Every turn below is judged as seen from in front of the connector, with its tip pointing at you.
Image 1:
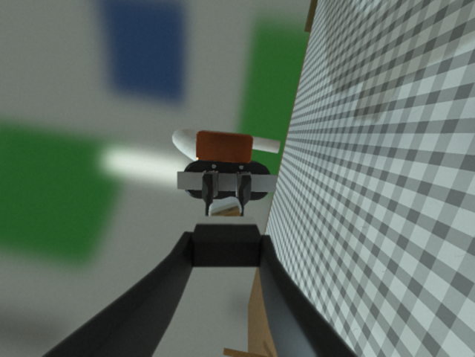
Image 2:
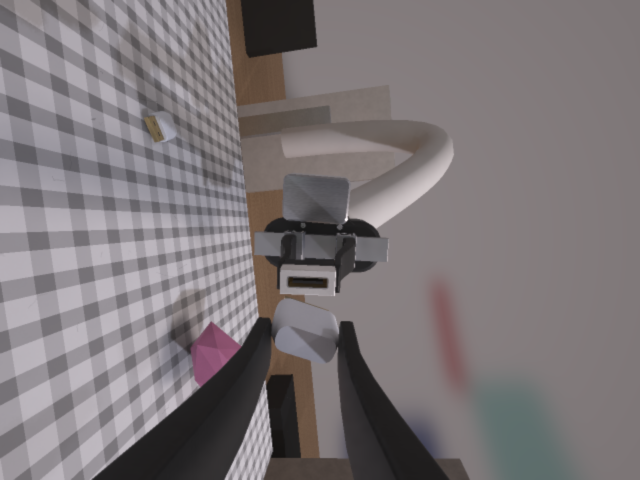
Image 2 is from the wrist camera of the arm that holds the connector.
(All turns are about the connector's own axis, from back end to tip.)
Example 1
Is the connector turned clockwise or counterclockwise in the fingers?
counterclockwise

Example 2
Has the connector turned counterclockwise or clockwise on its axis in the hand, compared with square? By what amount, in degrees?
18° counterclockwise
